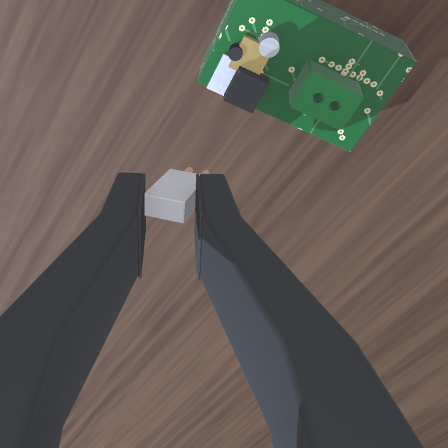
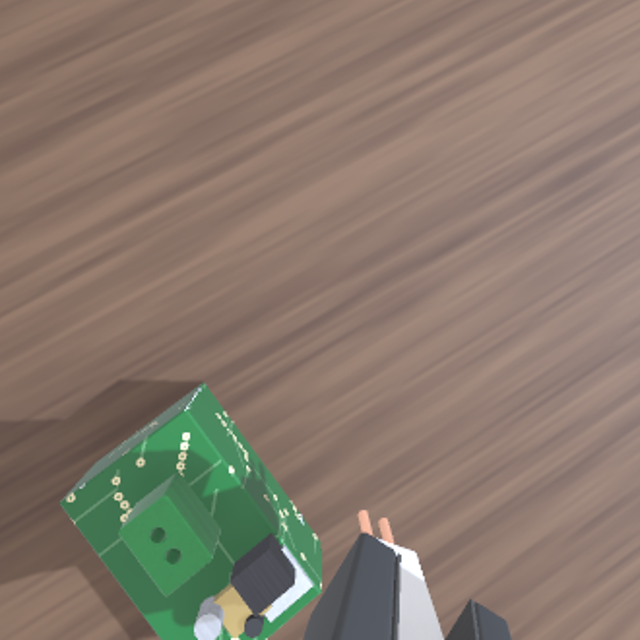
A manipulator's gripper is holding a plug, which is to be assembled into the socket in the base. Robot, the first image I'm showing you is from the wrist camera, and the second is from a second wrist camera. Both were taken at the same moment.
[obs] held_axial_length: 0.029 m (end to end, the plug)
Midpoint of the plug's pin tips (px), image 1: (197,171)
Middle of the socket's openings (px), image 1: (326,102)
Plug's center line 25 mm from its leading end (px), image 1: (168,203)
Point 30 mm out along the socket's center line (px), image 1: (339,158)
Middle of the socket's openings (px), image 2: (165,546)
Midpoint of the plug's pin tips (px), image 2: (373,518)
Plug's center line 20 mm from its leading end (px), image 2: (398,616)
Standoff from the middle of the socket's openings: 1 mm
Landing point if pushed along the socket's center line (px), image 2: (372,515)
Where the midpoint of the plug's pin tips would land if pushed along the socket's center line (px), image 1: (198,169)
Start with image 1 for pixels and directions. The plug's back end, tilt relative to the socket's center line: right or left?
Left
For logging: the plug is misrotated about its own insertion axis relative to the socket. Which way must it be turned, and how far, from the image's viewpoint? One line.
clockwise 23 degrees
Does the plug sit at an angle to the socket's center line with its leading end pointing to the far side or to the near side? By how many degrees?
Far side, 11°
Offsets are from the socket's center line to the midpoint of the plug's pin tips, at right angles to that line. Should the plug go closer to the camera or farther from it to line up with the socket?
Closer
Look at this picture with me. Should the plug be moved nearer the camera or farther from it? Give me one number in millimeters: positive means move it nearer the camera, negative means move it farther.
+20 mm
